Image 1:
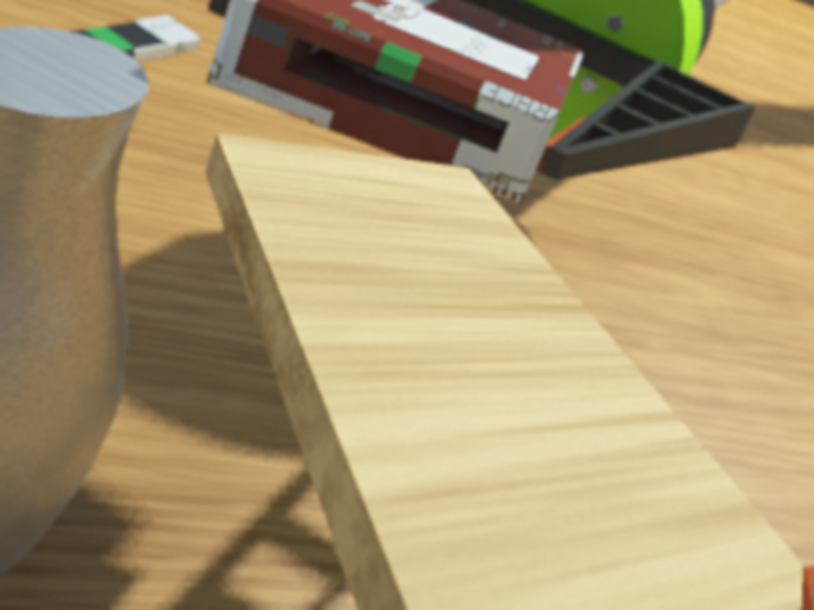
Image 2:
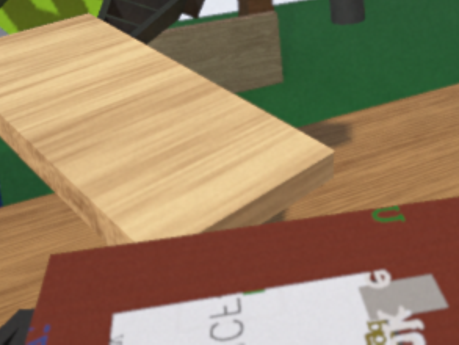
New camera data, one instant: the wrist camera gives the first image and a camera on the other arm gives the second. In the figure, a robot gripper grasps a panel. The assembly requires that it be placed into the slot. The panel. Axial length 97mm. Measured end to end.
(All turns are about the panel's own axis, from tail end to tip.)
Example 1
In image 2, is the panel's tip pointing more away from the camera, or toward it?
toward
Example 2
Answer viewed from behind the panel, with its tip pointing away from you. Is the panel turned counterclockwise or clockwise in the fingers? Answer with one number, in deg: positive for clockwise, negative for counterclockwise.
28
